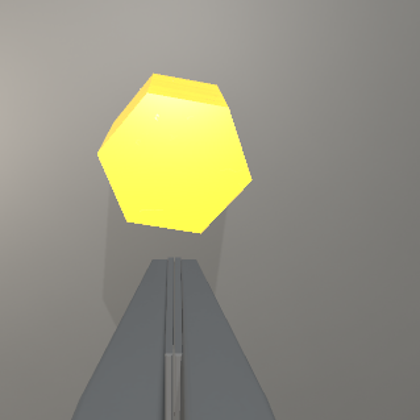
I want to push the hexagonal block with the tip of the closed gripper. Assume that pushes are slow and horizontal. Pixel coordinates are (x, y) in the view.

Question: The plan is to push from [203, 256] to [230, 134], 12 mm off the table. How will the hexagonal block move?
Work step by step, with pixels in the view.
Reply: In the view, it goes mostly up.
The center of mass is at [175, 148]. Projected to the push's height, it's at [175, 143].
The push's line passes right of the center of mass.
Pushing up, right of the center of mass, turns it counterclockwise.
Answer: It slides, and turns counterclockwise by about 50° (seen from above).
